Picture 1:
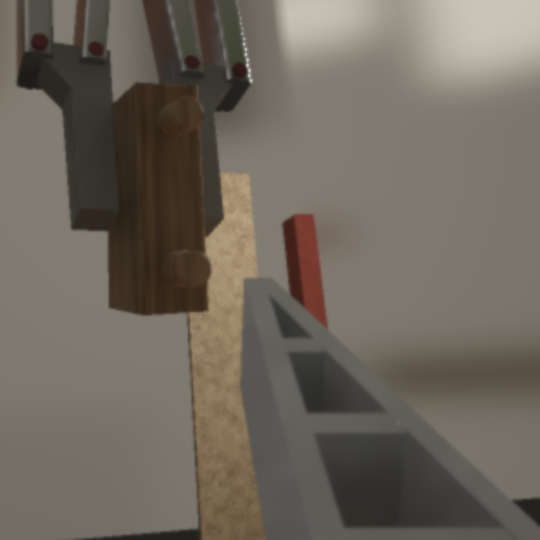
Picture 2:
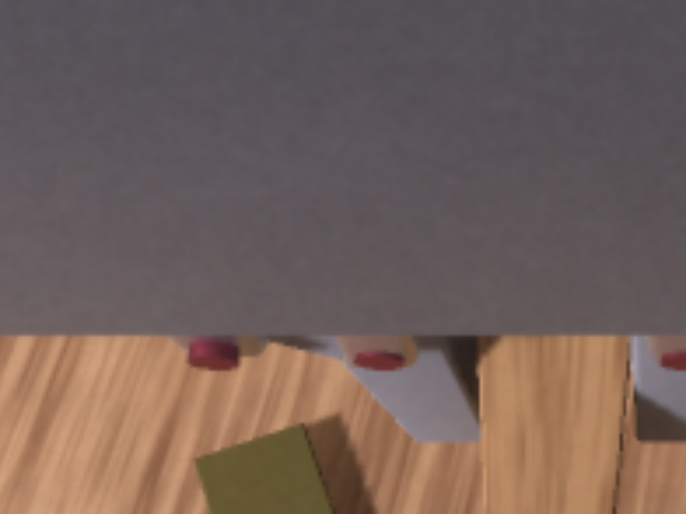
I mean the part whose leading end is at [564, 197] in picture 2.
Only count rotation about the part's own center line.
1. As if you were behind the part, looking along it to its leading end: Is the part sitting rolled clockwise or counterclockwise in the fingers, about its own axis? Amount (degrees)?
Clockwise, 4 degrees
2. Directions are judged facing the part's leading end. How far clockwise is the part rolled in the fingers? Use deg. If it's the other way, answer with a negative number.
-4
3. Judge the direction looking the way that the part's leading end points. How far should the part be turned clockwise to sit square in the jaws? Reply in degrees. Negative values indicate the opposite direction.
-4
